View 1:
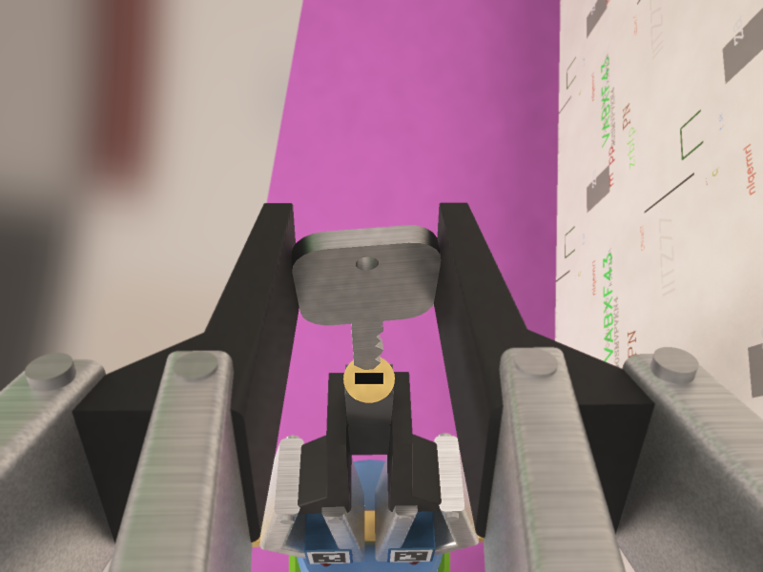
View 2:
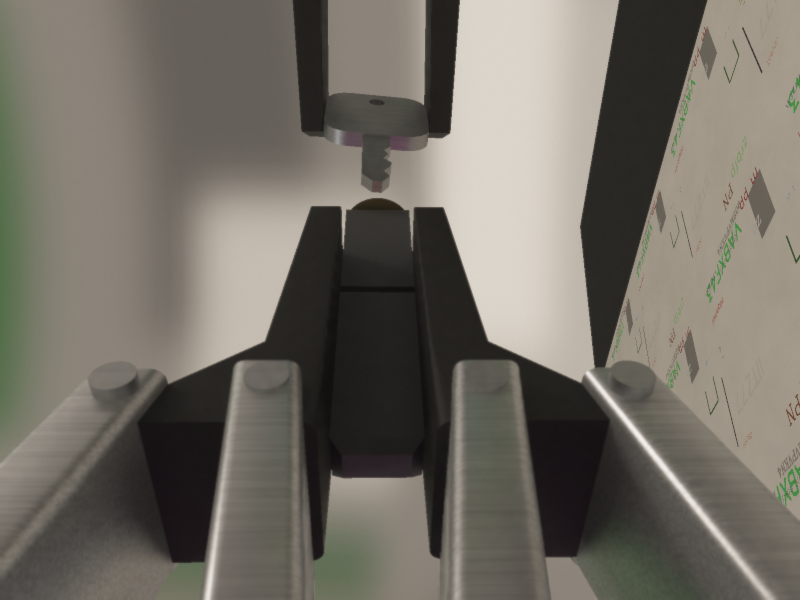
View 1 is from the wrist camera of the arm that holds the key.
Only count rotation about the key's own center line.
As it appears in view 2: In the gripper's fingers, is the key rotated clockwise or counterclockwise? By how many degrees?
Clockwise, 5°

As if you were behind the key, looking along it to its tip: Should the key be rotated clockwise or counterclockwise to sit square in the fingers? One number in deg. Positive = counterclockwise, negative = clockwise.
-5

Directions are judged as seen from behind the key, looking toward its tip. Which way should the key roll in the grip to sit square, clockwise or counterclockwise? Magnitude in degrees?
Clockwise, 5°
